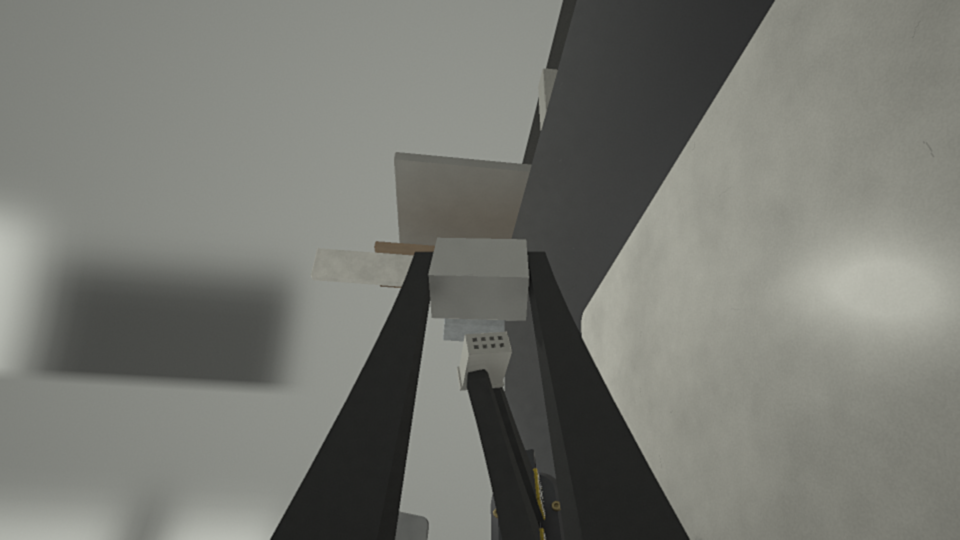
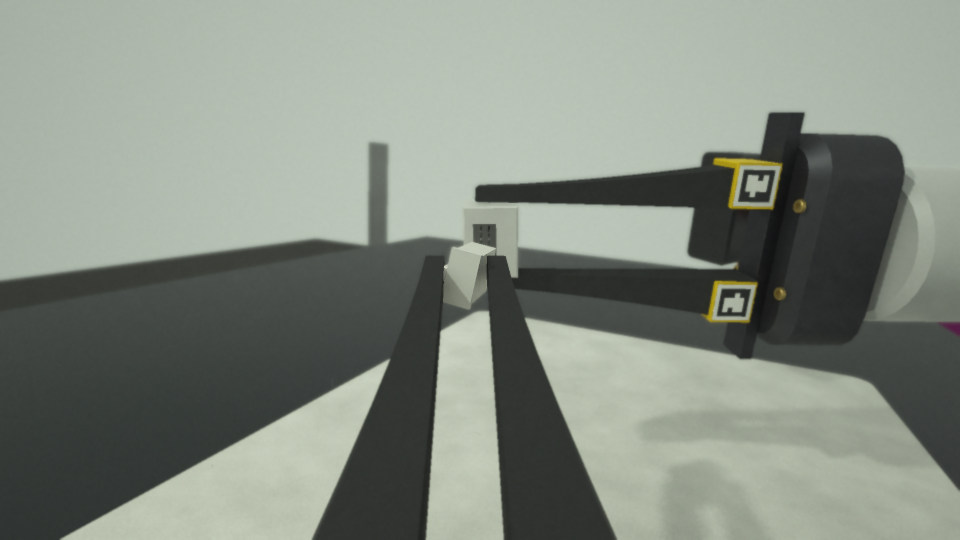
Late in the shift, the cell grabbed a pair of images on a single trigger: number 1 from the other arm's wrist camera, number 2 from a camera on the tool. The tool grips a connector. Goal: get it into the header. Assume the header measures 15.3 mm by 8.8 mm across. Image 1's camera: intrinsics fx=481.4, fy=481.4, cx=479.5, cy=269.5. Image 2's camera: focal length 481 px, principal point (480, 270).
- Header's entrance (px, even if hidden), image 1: (481, 295)
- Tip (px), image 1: (488, 342)
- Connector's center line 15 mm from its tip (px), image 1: (482, 366)
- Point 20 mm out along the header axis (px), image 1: (481, 342)
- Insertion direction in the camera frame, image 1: [0.00, -0.83, -0.56]
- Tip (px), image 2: (479, 266)
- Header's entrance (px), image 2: (484, 243)
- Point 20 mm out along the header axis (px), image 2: (483, 258)
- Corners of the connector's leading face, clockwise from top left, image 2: (472, 241), (496, 248), (486, 290), (462, 284)
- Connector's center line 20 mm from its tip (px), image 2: (463, 276)
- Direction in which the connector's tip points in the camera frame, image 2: [0.24, -0.16, 0.96]
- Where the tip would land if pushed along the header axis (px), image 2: (481, 249)
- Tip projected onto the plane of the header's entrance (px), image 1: (488, 292)

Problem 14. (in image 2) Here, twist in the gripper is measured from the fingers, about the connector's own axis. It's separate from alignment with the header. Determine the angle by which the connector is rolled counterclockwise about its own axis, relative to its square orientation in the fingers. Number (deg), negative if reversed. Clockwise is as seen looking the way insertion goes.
-13

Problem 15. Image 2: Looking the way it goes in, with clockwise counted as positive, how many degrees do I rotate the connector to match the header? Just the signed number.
-13

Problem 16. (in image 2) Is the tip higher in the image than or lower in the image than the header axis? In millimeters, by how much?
Lower, 2 mm

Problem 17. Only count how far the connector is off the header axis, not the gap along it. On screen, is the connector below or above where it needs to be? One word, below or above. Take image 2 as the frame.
below

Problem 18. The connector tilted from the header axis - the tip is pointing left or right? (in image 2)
Right

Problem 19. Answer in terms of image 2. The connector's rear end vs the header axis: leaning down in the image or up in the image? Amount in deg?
Up, 8°

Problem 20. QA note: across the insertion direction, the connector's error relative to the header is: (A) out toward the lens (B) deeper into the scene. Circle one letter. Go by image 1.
B
